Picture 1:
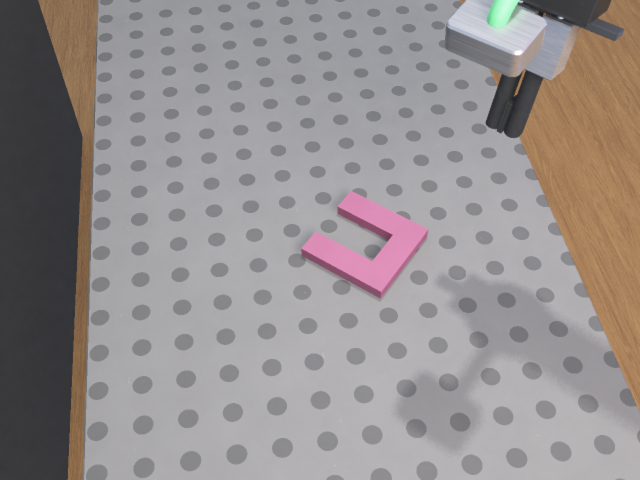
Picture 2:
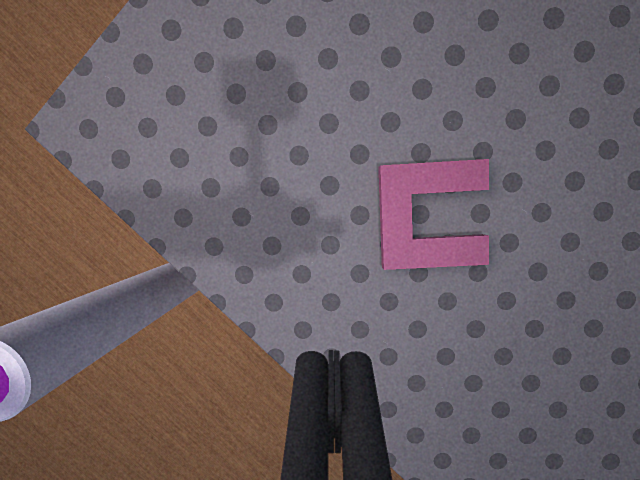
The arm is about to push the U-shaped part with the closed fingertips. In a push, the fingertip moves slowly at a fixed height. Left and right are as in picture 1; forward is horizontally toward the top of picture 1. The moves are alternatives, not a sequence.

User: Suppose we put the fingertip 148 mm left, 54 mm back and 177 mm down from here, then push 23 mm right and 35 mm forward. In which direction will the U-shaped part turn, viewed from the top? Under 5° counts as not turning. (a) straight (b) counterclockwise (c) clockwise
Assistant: a

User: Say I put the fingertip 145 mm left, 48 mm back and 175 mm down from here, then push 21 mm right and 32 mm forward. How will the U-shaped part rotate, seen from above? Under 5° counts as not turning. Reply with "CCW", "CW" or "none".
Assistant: none

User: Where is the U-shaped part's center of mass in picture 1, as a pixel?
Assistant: (370, 245)

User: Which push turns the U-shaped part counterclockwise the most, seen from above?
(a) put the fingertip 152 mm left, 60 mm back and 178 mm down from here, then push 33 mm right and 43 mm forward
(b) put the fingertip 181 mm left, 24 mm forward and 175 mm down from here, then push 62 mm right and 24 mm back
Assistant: (b)

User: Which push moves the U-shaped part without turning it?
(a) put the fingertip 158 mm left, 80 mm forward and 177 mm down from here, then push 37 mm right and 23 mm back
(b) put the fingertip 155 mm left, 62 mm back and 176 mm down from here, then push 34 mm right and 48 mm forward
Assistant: (b)

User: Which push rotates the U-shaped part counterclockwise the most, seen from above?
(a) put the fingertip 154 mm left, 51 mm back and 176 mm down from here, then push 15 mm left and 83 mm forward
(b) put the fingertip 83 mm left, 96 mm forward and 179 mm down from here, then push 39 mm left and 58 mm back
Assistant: (b)

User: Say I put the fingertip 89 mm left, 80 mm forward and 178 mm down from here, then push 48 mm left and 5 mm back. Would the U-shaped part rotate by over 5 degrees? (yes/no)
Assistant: yes

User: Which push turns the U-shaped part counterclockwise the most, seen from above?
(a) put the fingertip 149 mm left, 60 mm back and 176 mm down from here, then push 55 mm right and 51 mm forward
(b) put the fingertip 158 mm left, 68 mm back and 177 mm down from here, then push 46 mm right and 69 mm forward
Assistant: (a)

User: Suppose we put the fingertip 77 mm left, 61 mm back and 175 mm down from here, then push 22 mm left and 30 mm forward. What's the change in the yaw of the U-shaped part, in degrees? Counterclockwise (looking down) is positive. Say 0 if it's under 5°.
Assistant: -13

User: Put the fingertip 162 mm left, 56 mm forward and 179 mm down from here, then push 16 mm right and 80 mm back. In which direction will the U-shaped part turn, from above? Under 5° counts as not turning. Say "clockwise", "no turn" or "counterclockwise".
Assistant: counterclockwise

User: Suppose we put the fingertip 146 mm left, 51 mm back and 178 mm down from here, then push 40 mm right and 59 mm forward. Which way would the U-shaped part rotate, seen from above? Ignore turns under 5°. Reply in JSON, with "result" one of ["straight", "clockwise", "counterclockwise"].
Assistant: {"result": "straight"}

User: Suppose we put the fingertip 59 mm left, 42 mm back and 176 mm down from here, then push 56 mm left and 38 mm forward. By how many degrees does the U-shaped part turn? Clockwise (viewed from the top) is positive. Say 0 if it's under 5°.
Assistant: 22

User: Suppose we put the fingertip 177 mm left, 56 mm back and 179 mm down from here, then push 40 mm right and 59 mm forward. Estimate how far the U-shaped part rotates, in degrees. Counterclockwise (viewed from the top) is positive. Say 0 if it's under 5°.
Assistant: -14

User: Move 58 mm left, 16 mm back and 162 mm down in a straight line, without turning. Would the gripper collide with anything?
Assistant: No.

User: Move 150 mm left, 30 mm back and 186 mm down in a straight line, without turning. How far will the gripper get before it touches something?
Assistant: About 218 mm
